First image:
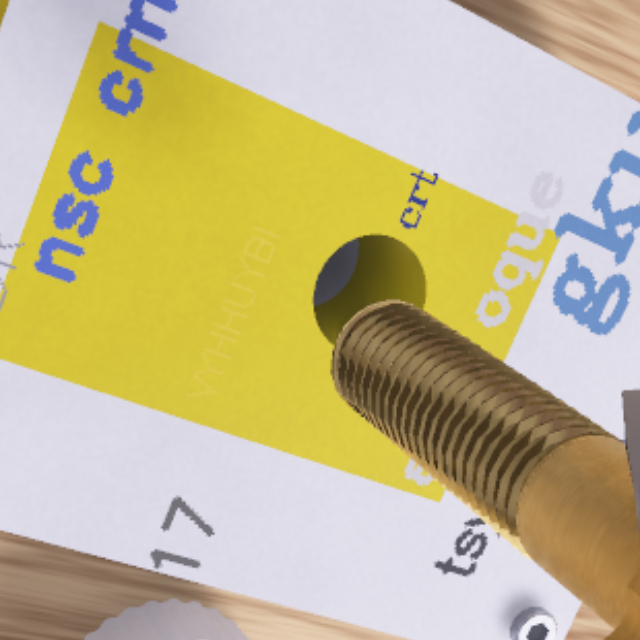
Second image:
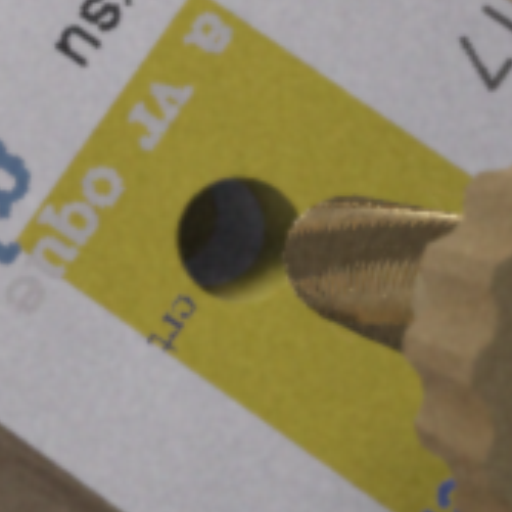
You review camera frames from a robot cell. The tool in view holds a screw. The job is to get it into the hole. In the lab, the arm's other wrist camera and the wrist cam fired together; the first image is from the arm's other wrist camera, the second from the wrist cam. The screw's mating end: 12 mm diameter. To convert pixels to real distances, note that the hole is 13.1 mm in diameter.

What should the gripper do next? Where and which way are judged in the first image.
Shift the screw 0.0060 m to the right. Then push it straight in.
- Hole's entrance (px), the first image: (370, 296)
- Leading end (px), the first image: (385, 357)
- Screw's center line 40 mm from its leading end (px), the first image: (589, 510)
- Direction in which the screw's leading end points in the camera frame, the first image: [-0.43, -0.45, 0.78]
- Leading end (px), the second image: (346, 258)
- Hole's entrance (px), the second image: (240, 239)
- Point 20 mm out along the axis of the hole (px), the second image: (286, 255)
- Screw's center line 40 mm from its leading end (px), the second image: (503, 307)
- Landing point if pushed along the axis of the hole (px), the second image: (299, 244)
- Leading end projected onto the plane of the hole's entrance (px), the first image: (318, 307)

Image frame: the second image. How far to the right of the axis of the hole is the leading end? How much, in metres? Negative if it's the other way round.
+0.0060
